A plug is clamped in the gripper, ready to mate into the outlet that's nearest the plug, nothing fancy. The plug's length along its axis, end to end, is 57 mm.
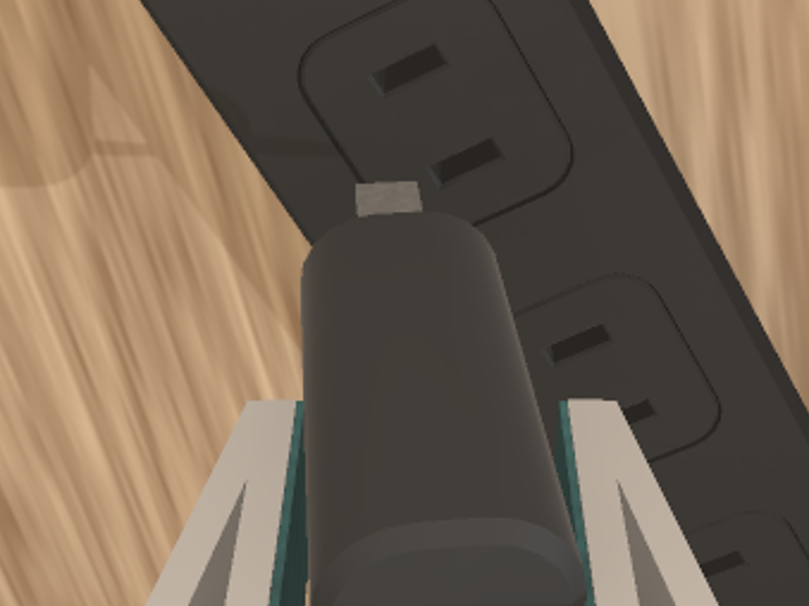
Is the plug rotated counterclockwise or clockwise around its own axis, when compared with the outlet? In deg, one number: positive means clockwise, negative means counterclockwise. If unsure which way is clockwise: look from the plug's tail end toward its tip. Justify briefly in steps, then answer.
Across its tip, its midline runs from (356, 242) to (416, 238)
Matched to the outlet, that would run from (360, 254) to (413, 226)
So it's rolled about 28° clockwise
Final answer: +28
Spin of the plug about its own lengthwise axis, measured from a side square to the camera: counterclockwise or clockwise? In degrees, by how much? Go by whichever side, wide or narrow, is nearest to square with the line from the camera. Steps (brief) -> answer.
Across its tip, its midline runs from (356, 242) to (416, 238)
Square to the camera, that would run from (356, 245) to (416, 236)
So it's rolled about 6° clockwise
Final answer: Clockwise, 6°
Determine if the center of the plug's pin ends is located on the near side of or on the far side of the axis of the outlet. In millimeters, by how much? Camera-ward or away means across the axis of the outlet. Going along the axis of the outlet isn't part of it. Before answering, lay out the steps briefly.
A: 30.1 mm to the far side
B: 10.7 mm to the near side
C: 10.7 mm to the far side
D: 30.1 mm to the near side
Tip at (386, 240), outlet at (437, 117)
Gap along the axis ≈ 7.3 mm
Pushed straight in, it lands at (388, 202)
Its miss has a component of 85.8 px to the far side
Scale that way ≈ 8.0 px/mm
Offset = 85.8 / 8.0 = 10.7 mm
Final answer: C
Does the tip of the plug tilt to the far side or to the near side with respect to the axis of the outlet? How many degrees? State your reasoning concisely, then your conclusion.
If it were straight, the plug would be seen about 34° from end-on
It's seen about 31° from end-on
Its tail end leans 34 - 31 = 3° to the near side, so its tip points to the far side
Final answer: Far side, 3°
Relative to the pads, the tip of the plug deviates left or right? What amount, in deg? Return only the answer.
Left, 6°
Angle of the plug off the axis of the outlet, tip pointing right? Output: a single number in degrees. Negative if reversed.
-6
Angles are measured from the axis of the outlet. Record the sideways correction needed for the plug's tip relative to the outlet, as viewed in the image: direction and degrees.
Right, 6°
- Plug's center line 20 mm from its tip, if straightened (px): (380, 365)
